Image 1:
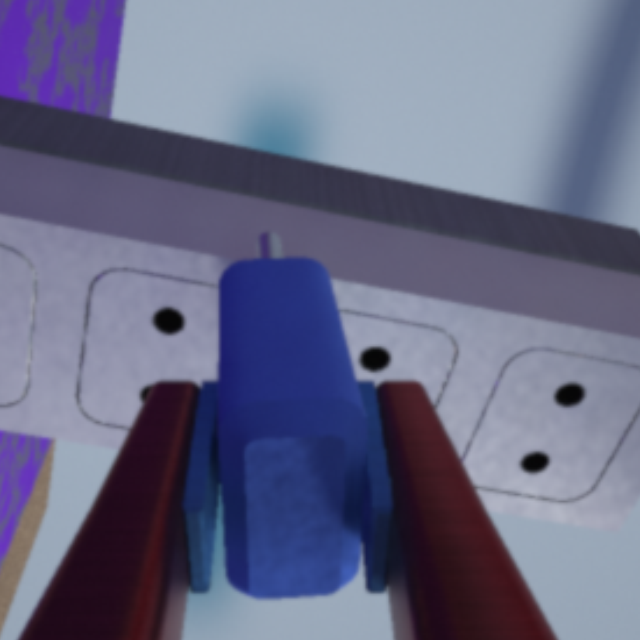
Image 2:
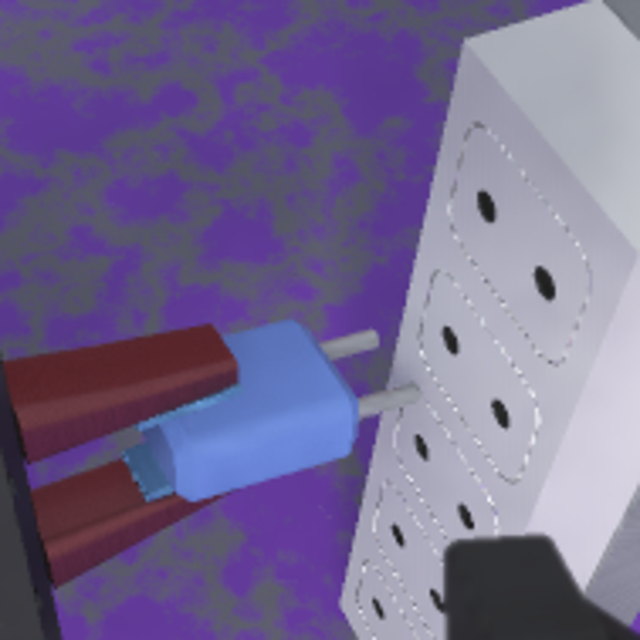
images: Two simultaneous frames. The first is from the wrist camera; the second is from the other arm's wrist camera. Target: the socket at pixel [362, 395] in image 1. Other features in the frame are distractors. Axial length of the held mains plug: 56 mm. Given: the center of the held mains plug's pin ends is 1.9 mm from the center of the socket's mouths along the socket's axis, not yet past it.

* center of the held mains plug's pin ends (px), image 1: (268, 288)
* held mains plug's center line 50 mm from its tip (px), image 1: (291, 484)
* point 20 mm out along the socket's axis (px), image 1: (371, 468)
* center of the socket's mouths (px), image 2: (475, 376)
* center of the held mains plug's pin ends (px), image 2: (396, 364)
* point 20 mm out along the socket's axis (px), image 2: (386, 411)
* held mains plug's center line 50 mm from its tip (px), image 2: (181, 424)
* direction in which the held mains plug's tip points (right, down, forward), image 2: [0.92, -0.23, 0.32]
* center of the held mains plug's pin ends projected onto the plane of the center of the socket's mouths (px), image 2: (403, 361)
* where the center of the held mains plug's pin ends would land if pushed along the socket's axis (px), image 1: (269, 282)
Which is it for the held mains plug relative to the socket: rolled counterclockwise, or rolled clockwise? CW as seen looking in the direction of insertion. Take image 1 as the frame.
counterclockwise
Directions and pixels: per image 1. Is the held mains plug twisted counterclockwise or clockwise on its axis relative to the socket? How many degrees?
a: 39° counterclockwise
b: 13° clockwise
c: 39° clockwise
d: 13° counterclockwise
d
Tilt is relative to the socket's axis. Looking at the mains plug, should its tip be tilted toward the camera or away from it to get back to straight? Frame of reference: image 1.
toward
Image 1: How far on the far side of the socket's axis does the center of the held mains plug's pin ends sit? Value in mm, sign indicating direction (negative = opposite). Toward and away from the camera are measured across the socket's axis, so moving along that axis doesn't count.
-28.0
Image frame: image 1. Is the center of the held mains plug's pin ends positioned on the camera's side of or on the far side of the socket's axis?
camera's side
